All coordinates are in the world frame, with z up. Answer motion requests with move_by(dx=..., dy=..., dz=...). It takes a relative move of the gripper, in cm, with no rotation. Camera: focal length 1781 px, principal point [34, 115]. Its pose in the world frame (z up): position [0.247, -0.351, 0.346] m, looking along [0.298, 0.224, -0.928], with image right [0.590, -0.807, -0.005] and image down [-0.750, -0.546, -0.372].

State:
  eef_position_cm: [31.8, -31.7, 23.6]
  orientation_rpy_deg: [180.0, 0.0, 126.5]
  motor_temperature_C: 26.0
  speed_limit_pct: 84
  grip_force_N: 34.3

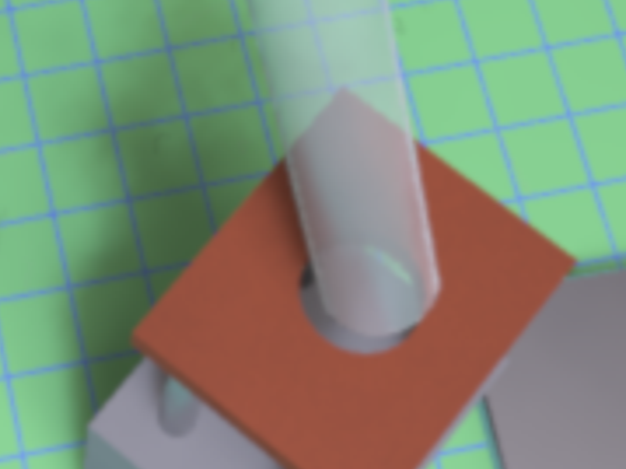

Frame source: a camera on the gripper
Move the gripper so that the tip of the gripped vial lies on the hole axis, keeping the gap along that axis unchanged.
move_by(dx=0.3, dy=0.2, dz=0.0)

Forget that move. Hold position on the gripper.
move_by(dx=0.0, dy=0.0, dz=0.0)
